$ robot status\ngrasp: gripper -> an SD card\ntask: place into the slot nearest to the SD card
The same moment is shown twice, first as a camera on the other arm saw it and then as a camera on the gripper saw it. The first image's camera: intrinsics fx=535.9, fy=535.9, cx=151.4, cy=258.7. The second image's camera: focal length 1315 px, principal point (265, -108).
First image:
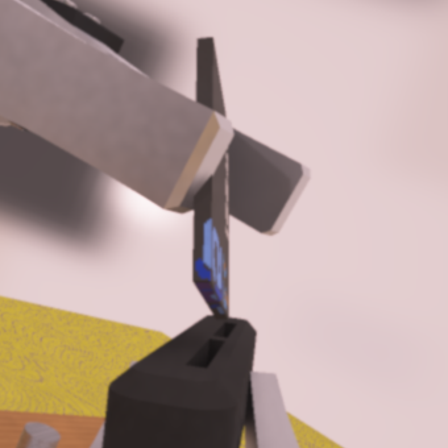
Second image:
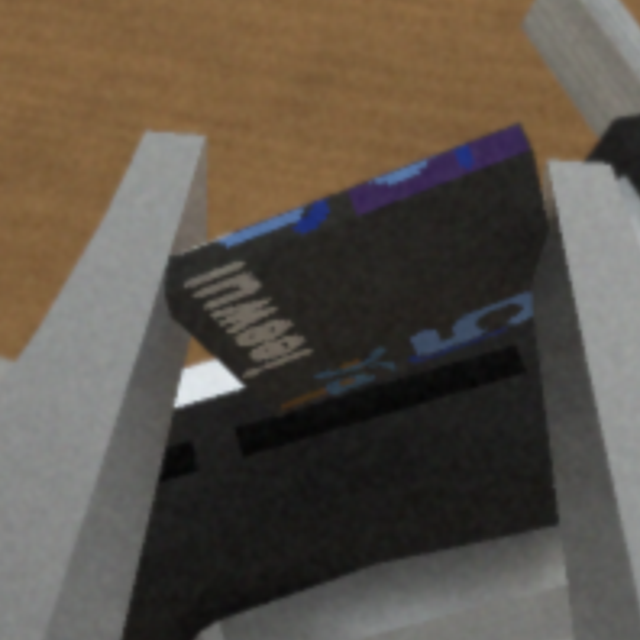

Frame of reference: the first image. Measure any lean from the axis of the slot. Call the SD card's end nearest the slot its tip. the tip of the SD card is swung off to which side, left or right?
right
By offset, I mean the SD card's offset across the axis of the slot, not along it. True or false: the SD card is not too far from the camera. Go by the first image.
True
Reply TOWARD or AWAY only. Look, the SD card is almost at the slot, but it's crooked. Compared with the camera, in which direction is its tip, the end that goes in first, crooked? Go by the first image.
TOWARD
